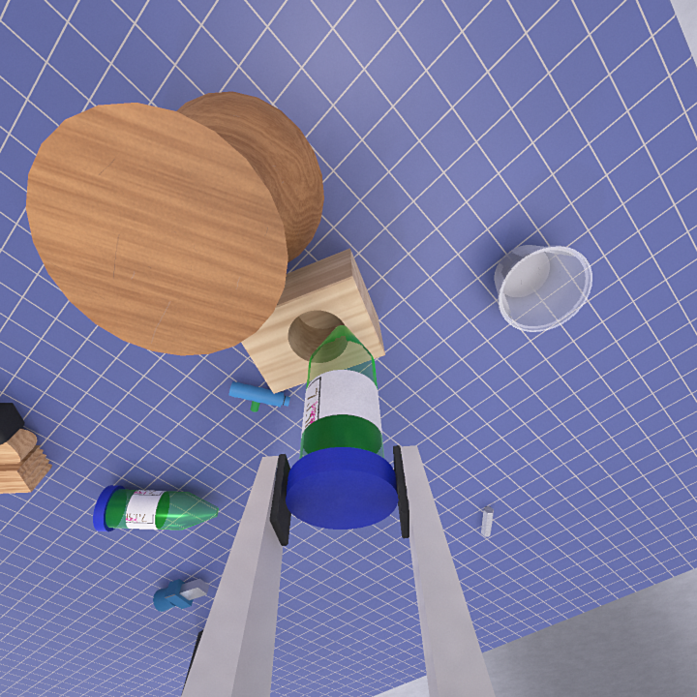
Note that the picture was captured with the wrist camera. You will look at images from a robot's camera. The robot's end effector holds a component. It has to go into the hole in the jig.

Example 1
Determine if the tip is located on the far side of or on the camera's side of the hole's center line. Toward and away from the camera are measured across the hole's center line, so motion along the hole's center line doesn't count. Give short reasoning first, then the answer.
Tip at [341, 331], hole at [318, 337]
Gap along the axis ≈ 10.3 mm
Pushed straight in, it lands at [341, 321]
Its miss has a component of 17.4 px towards the camera
Scale that way ≈ 1.75 px/mm
Offset = 17.4 / 1.75 = 9.9 mm
=> camera's side
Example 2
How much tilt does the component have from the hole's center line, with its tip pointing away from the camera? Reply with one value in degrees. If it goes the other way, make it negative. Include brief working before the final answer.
Tip at [341, 331]
50 mm back along its center line: [341, 410]
If it were straight, that would be at [342, 396]
The difference has a component of 15.1 px away from the camera
At about 2.13 px/mm, that's 15.1 / 2.13 = 7.1 mm
Its rear end leans asin(7.1 / 50) = 8° that way, so its tip points towards the camera
=> -8
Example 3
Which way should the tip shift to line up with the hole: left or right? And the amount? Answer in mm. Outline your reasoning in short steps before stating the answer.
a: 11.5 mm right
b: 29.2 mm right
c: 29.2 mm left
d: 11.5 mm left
Tip at [341, 331], hole at [318, 337]
Gap along the axis ≈ 10.3 mm
Pushed straight in, it lands at [341, 321]
Its miss has a component of 22.8 px right
Scale that way ≈ 1.98 px/mm
Offset = 22.8 / 1.98 = 11.5 mm
=> d
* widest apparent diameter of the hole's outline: 60 px
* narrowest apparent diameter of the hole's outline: 52 px
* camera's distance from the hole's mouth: 19.8 cm
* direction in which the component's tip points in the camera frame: [-0.01, -0.63, 0.78]
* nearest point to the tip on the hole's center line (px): [317, 348]
